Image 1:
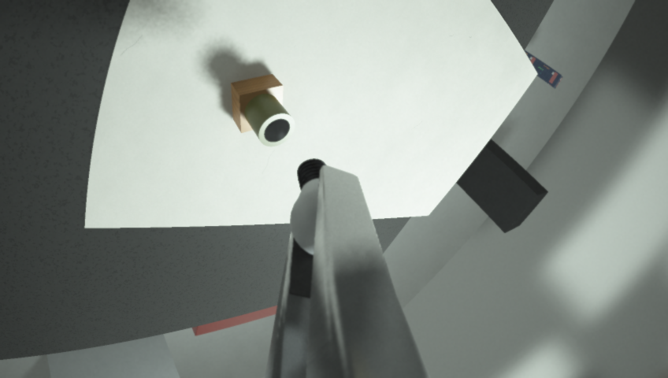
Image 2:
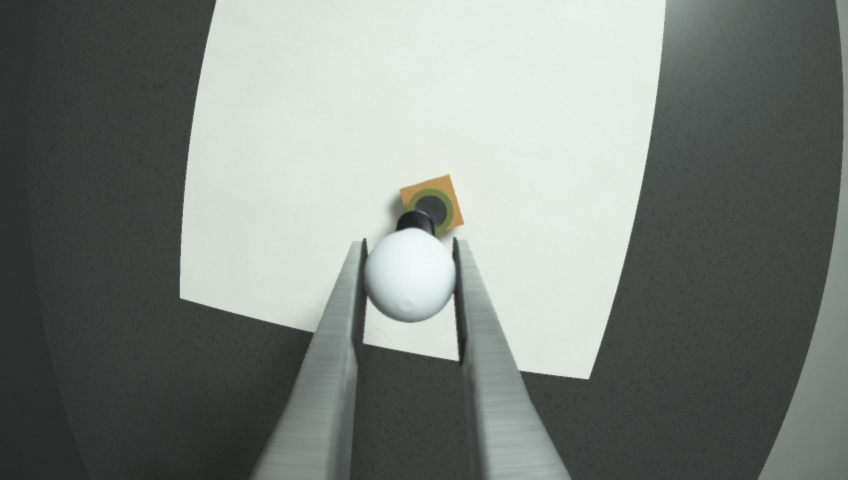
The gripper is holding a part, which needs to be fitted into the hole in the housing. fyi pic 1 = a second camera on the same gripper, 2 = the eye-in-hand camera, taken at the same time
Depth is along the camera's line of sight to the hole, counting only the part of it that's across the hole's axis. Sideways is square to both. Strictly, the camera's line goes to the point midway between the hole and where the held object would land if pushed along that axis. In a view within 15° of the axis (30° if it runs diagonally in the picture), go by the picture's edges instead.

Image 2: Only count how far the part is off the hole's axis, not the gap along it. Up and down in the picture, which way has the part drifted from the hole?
Down
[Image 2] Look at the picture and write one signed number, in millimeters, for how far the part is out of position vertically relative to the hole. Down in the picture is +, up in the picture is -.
+1 mm
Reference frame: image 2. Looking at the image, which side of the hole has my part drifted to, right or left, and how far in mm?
Left, 3 mm
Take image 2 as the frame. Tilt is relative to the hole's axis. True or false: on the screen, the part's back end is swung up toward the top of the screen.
False
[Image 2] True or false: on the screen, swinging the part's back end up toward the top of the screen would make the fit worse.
False
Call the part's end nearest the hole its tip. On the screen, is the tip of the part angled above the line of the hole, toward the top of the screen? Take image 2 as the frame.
Yes
